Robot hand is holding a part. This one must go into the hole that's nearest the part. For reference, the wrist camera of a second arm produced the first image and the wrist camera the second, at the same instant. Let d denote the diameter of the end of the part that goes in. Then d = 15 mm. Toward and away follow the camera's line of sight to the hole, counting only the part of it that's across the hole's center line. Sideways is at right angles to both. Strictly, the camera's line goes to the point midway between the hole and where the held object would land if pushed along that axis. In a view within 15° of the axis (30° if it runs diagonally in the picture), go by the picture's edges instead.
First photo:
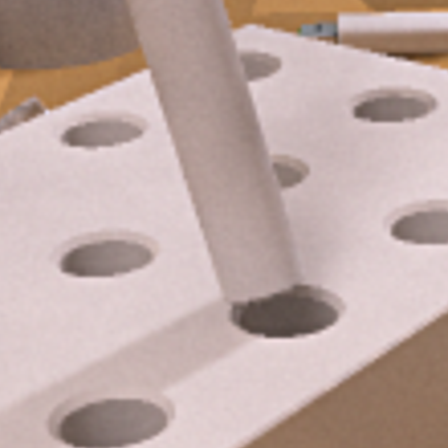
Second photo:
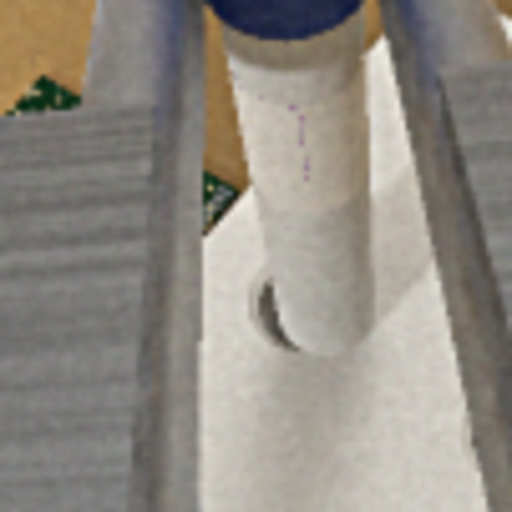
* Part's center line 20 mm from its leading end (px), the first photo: (231, 180)
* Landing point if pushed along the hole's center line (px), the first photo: (266, 299)
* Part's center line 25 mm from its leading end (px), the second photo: (320, 253)
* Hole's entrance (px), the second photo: (307, 294)
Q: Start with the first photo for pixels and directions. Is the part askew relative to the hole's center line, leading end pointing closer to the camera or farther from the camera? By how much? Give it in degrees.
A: 10 deg closer
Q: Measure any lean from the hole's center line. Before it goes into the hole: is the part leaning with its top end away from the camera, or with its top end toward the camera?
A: away
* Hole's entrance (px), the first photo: (287, 310)
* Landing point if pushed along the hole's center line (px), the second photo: (329, 318)
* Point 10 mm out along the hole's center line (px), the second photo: (291, 264)
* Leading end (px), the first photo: (265, 289)
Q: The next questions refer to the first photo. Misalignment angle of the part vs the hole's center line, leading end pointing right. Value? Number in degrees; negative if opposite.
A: +11
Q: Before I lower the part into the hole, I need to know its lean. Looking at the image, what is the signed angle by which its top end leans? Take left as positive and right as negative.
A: 11°
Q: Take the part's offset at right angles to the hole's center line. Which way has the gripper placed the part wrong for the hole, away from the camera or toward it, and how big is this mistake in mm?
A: Away from the camera, 5 mm.
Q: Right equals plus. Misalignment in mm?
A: -3 mm
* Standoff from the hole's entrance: 0.2 cm
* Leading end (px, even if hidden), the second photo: (327, 313)
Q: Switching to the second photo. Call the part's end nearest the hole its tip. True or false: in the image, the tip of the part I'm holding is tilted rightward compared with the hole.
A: False
